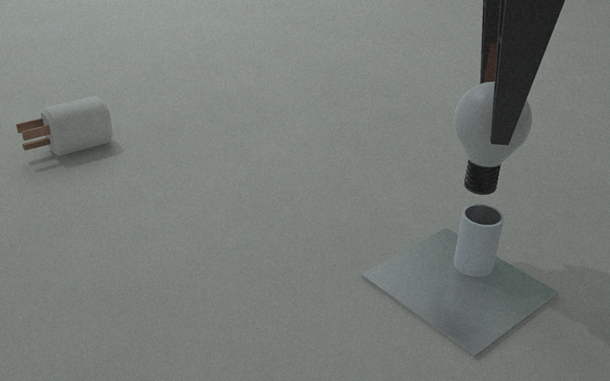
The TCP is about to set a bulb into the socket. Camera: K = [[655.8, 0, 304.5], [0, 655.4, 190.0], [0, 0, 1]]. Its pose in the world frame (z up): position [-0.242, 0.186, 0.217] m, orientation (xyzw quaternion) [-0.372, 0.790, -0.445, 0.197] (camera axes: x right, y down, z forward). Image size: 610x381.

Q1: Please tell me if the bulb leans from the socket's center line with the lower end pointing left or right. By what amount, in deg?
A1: 0 degrees
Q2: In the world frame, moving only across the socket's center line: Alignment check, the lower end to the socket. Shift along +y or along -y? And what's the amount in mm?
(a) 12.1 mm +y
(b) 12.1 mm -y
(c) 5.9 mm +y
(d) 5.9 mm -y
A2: a
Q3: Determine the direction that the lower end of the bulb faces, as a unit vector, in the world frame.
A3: [0.00, 0.00, -1.00]
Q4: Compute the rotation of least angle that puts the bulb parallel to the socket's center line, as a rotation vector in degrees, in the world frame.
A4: [0, 0, 0]
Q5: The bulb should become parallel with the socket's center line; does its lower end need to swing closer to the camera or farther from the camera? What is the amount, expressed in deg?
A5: 0 degrees
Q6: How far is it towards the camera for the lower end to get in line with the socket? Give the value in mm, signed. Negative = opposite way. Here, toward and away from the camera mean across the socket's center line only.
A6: 16.7
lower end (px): (479, 187)
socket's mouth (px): (483, 214)
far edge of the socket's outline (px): (484, 205)
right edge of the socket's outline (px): (501, 218)
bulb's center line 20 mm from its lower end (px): (486, 153)
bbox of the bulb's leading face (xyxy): [464, 179, 494, 194]
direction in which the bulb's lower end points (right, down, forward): [-0.02, 0.85, 0.53]
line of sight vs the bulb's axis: 60 degrees
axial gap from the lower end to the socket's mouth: 6.0 mm
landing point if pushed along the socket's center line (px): (477, 196)
